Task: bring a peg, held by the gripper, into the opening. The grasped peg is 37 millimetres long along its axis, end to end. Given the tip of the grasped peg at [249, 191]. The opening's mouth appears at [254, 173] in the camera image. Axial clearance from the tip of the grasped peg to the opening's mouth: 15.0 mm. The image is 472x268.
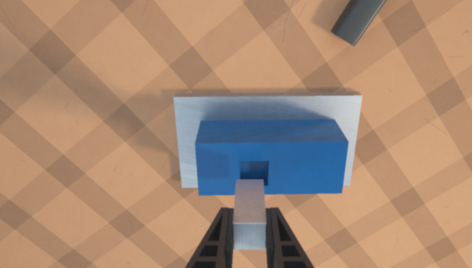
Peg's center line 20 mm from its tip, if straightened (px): [250, 214]

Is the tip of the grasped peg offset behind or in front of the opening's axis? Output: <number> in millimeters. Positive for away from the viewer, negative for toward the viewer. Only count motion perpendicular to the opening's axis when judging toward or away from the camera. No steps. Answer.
1.3

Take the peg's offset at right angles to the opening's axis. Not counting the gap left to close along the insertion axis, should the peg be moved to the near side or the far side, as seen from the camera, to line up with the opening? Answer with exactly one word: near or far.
near
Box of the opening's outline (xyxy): [239, 160, 268, 186]
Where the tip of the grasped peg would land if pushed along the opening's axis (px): [248, 176]
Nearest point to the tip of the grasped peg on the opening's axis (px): [255, 188]

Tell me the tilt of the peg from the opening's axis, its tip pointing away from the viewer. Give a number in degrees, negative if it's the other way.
3

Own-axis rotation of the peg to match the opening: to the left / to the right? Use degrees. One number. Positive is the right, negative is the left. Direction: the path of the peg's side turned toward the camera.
0
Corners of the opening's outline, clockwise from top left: [239, 161], [268, 160], [268, 185], [240, 186]
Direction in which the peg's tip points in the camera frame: [0.00, -0.39, 0.92]
